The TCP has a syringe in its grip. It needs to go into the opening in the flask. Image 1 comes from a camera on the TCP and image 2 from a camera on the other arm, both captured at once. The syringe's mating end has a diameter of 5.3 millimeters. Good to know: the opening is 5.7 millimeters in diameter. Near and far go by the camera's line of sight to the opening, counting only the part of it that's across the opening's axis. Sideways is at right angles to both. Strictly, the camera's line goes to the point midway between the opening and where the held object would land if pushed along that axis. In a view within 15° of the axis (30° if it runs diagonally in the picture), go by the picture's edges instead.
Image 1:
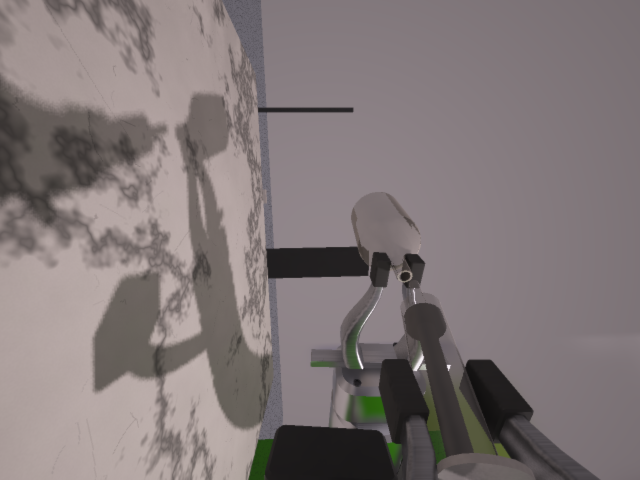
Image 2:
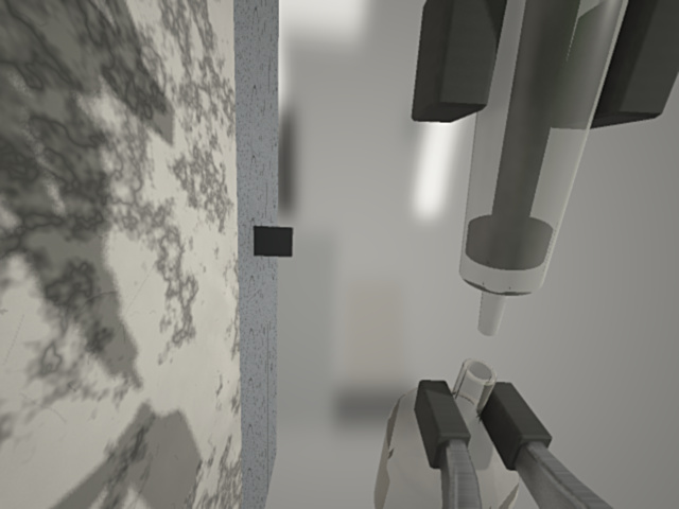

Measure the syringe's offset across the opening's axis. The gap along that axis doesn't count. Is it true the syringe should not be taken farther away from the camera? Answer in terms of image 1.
No

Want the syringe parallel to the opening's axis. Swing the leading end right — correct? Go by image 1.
no

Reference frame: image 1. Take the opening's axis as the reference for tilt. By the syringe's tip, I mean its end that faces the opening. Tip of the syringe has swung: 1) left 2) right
2

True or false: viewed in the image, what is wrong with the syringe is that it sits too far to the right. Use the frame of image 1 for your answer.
True

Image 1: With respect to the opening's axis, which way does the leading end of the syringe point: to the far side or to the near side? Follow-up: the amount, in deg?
far side, 5°
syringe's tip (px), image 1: x=413, y=283
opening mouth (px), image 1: x=404, y=276
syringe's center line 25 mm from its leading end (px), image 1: x=424, y=323
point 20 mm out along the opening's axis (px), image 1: x=417, y=303
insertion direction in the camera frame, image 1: [-0.01, -0.51, 0.86]
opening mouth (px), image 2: x=479, y=370
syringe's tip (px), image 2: x=487, y=330
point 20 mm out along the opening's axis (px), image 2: x=506, y=308
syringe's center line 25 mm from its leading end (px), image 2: x=505, y=237
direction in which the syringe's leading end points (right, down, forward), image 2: [0.12, 0.87, 0.49]
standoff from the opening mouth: 10.4 mm
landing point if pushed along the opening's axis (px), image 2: x=475, y=359
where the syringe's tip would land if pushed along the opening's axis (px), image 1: x=407, y=270
